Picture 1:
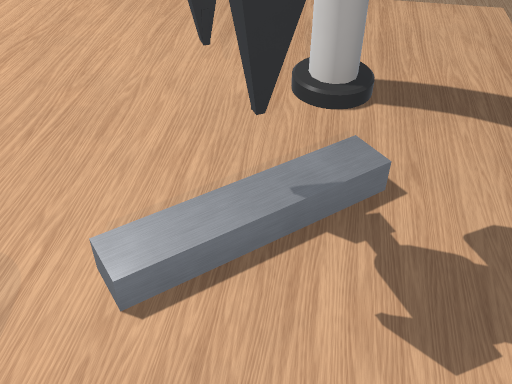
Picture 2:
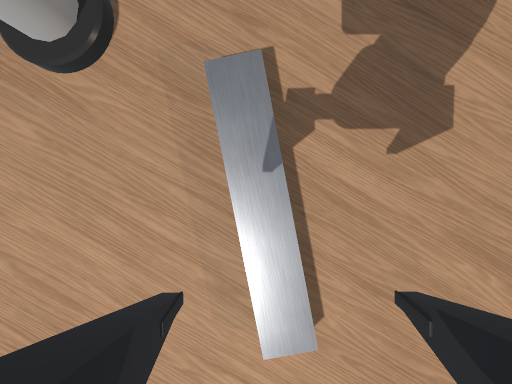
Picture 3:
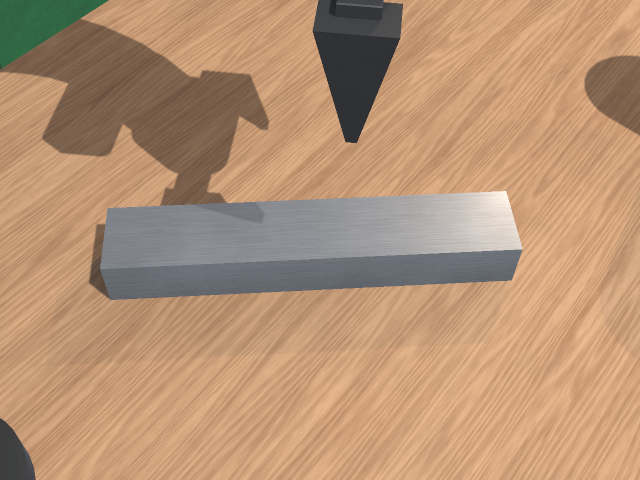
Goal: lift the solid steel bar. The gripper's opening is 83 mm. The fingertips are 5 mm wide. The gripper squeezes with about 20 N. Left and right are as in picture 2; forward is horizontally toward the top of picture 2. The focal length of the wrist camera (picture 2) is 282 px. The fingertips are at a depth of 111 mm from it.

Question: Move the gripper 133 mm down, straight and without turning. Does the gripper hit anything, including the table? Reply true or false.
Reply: false
